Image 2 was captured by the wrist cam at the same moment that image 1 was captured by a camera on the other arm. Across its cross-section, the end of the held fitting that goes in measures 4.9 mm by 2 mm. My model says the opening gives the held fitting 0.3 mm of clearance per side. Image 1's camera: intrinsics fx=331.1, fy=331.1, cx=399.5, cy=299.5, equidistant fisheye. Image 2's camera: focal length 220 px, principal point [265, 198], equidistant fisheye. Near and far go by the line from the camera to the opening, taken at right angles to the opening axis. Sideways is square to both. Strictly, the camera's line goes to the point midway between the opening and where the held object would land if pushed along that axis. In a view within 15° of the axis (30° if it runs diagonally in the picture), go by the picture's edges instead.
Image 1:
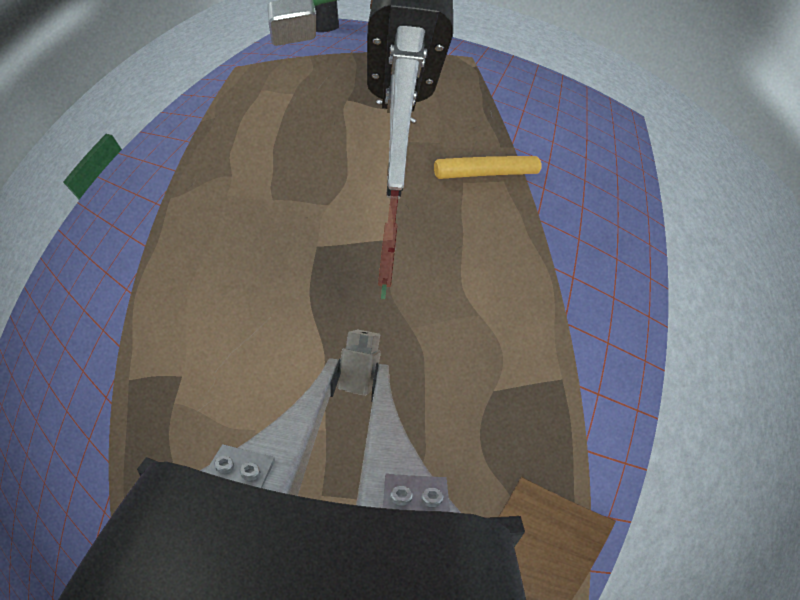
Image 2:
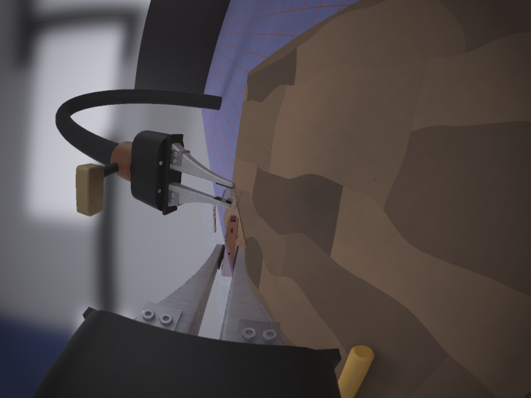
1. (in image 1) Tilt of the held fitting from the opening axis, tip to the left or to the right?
Right
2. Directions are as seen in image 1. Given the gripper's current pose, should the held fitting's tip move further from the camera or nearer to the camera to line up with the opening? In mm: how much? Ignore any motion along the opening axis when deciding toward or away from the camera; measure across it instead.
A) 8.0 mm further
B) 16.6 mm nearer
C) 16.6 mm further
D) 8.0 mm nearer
D
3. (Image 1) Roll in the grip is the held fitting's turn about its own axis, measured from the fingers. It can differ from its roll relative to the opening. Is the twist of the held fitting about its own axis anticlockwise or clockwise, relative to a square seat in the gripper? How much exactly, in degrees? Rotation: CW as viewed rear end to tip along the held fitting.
Can't tell exactly from this view: probably between 29 degrees clockwise and 17 degrees anticlockwise. A closer look or another angle would help.
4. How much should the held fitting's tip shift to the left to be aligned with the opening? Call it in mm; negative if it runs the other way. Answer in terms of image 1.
5.8
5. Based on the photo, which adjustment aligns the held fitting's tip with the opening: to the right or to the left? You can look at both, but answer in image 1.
Left
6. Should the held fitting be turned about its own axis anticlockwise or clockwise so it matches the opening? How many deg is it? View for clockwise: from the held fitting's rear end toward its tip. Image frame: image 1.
Can't tell exactly from this view: probably between 46 degrees clockwise and 0 degrees. I'd look again from closer, or from another side.
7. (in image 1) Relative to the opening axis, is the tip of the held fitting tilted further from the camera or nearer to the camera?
Nearer
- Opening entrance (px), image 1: [364, 332]
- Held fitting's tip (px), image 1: [382, 299]
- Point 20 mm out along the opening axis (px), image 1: [371, 288]
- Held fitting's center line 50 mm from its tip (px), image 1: [393, 200]
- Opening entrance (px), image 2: [228, 202]
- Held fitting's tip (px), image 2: [233, 216]
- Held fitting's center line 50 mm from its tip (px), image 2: [229, 246]
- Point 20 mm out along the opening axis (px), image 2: [224, 211]
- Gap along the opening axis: 16.1 mm
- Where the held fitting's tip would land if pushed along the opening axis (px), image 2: [236, 208]
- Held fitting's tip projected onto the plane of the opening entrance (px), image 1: [377, 332]
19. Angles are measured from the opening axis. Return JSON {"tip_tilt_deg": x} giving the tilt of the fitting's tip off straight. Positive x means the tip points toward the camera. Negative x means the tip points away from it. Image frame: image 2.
{"tip_tilt_deg": -5}
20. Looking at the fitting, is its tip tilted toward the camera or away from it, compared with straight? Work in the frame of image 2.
away
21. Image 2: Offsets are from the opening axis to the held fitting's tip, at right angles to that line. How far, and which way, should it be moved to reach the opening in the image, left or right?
9.3 mm left
